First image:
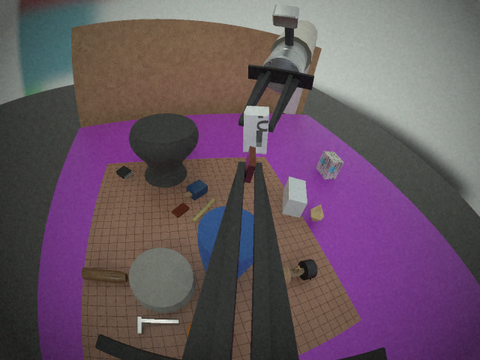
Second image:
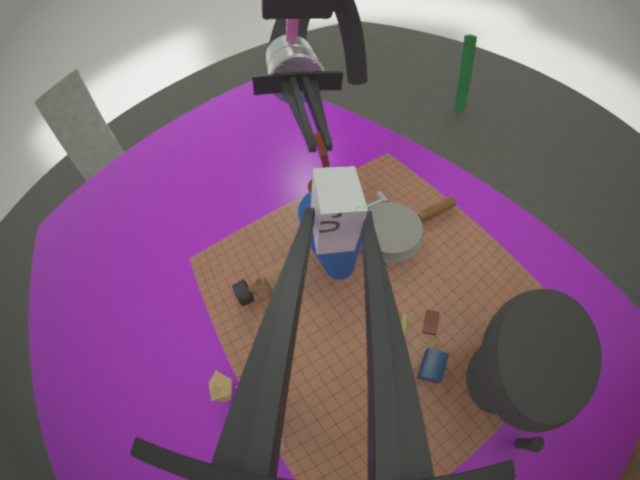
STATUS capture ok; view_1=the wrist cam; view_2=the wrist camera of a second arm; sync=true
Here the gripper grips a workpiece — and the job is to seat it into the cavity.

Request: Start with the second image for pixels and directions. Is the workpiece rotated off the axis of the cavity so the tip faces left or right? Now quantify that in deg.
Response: 4° right
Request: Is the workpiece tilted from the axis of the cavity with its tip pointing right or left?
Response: Right
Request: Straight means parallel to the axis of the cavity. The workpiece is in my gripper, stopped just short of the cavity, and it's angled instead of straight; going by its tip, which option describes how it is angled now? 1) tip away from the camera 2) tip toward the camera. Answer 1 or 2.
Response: 2
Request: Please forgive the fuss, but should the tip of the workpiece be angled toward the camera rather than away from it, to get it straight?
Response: No
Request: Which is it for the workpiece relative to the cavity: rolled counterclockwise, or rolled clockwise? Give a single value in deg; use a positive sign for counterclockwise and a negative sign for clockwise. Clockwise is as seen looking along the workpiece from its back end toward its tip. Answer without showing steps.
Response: -12
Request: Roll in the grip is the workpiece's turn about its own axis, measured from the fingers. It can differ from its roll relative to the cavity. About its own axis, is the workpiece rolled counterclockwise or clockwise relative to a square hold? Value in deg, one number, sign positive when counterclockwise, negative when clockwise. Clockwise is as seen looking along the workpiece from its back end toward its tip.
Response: -12
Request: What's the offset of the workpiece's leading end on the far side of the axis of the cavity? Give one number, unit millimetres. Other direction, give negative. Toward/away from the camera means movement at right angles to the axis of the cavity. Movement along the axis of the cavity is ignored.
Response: 4.0
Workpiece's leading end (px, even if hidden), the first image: (250, 154)
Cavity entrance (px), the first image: (259, 138)
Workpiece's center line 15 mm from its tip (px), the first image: (250, 164)
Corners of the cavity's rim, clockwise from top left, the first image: (256, 130), (262, 130), (261, 147), (255, 146)
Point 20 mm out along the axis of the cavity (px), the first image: (258, 147)
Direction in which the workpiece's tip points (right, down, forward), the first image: [0.04, -0.58, 0.81]
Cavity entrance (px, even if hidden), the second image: (323, 193)
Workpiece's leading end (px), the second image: (325, 163)
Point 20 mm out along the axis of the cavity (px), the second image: (319, 169)
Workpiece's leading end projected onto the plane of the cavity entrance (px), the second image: (332, 196)
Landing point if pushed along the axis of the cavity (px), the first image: (252, 141)
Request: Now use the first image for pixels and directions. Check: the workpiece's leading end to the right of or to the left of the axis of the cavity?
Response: Left
